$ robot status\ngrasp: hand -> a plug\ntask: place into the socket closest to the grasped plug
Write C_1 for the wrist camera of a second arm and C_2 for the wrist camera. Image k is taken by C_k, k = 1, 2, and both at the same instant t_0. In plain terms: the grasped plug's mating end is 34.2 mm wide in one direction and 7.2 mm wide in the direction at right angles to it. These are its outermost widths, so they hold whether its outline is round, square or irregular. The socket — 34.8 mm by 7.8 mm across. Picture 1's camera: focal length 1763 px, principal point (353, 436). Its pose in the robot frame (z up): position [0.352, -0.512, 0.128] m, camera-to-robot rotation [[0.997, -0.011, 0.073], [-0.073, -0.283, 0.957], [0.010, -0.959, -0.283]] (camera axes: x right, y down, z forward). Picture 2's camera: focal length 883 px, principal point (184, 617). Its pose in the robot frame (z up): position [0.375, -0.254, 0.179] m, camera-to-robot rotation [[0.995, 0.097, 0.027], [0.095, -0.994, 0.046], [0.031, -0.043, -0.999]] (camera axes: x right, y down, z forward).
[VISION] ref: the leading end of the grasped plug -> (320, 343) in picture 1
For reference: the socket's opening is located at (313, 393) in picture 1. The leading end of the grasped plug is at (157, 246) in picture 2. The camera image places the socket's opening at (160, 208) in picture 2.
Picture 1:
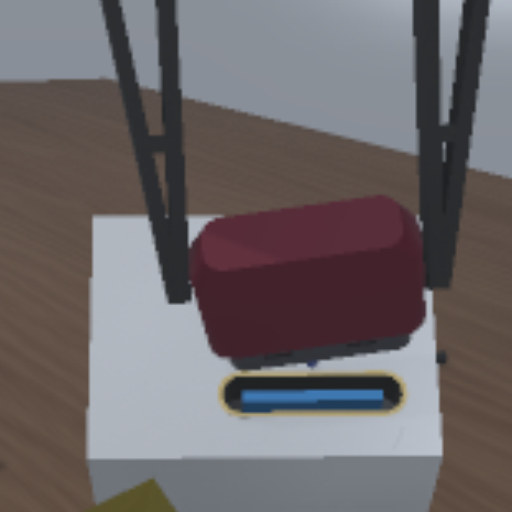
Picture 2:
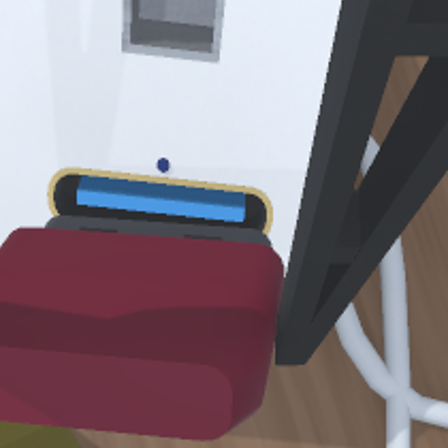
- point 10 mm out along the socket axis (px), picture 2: (155, 233)
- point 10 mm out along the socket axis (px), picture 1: (315, 370)
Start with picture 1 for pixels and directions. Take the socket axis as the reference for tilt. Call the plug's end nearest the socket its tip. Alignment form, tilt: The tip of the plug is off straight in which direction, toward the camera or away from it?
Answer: The tip is off straight by 1.6° away from the camera.
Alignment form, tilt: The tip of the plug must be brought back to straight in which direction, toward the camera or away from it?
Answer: The tip must be brought back 1.6° toward the camera.
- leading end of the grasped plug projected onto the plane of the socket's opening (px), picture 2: (165, 199)
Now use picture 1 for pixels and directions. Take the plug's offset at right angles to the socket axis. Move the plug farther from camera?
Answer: No
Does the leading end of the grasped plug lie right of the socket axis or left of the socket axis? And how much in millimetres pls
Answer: right, 0.5 mm
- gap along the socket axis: 17.8 mm
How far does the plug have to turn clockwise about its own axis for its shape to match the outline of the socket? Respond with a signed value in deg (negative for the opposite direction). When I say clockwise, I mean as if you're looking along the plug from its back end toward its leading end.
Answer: 5.0
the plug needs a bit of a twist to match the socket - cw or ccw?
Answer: cw
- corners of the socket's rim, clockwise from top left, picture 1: (223, 376), (400, 375), (402, 410), (223, 412)
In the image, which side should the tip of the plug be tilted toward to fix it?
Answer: Left
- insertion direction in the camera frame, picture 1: [-0.06, 0.42, 0.90]
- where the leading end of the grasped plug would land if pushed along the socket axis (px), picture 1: (316, 386)
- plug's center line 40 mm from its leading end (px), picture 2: (91, 391)
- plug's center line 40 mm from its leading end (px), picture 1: (301, 233)
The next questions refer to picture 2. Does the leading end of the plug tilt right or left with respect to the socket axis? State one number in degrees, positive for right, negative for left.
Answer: 6.7
